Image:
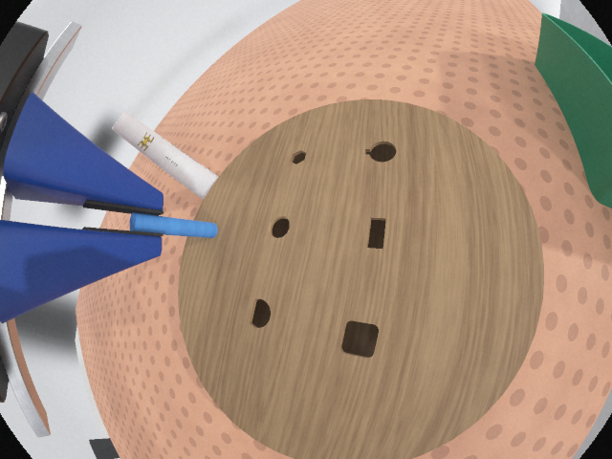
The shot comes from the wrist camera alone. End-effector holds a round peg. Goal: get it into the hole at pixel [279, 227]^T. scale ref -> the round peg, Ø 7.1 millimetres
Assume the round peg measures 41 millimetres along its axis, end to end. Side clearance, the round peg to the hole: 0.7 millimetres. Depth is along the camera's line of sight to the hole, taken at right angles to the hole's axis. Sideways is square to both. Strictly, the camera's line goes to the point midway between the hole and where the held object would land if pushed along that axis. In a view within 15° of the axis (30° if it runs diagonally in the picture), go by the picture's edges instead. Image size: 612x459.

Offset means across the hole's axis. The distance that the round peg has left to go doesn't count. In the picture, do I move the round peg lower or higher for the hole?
Move it higher in the picture.
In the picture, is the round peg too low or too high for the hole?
It's too low in the picture.
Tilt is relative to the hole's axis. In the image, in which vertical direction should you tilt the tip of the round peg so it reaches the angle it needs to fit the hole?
Down
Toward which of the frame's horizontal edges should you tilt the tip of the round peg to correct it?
Toward the bottom edge
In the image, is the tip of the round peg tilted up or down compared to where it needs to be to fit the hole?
up
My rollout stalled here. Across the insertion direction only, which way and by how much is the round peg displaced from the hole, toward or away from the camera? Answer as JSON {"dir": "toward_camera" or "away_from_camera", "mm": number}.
{"dir": "away_from_camera", "mm": 33.0}
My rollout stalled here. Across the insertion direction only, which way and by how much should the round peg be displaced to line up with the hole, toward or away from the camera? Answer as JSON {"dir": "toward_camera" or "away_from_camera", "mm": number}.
{"dir": "toward_camera", "mm": 33.0}
